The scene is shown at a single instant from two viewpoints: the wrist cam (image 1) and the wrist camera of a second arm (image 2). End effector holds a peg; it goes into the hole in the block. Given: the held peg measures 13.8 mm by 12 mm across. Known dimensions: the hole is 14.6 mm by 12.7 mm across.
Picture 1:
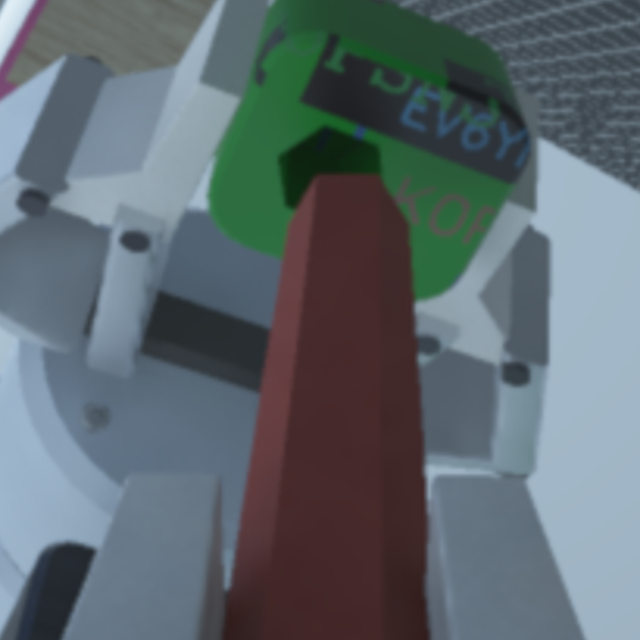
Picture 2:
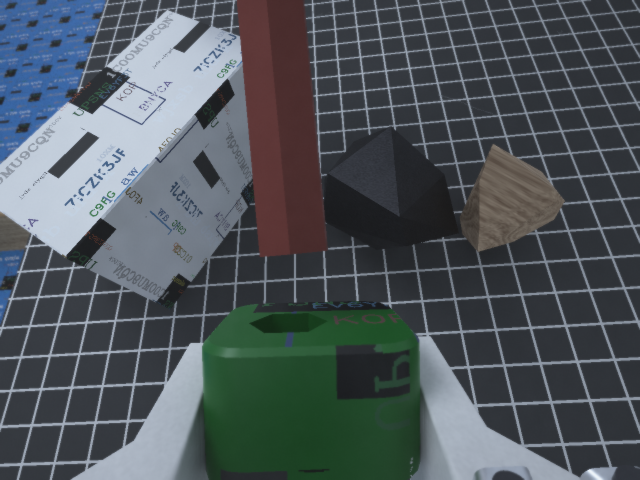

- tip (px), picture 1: (348, 223)
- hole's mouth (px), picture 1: (331, 176)
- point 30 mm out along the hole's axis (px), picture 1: (332, 319)
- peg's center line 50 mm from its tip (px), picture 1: (334, 516)
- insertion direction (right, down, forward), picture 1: [0.00, -0.45, 0.89]
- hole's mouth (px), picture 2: (288, 322)
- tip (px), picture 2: (295, 253)
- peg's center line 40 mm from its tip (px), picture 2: (276, 44)
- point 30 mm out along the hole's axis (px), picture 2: (285, 158)
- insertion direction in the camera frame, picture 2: [0.02, 1.00, 0.04]
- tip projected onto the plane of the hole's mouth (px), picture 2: (296, 319)
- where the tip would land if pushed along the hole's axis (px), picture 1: (347, 171)
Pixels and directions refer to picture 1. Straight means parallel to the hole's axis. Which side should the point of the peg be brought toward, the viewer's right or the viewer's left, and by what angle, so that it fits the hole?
The viewer's left, 2.1°
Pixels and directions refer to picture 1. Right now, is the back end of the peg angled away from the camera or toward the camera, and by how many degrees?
Toward the camera, 5.7 degrees
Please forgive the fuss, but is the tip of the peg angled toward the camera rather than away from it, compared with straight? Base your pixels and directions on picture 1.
No
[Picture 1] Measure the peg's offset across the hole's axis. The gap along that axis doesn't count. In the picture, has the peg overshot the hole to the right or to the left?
It has overshot to the right.
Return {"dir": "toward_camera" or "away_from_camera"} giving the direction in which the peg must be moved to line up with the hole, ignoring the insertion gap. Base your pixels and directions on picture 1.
{"dir": "away_from_camera"}
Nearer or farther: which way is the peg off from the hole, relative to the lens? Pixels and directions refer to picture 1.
Nearer
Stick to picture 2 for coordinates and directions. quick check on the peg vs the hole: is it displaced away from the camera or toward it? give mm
away from the camera, 1 mm
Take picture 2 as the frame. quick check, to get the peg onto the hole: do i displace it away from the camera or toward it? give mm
toward the camera, 1 mm
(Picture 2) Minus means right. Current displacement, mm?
-2 mm
